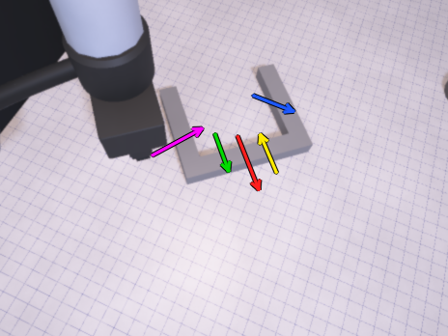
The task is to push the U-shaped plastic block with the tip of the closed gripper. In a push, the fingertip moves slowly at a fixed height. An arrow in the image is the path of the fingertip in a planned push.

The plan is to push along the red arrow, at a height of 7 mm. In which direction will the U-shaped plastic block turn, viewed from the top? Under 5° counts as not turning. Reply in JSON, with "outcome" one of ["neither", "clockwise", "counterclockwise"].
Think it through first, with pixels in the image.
The push goes from [237, 136] to [258, 189].
In the image, it goes mostly down.
The center of mass is at [237, 131].
The push's line passes through the center of mass.
Pushing down, through the center of mass, slides it with almost no turn.
Answer: {"outcome": "neither"}
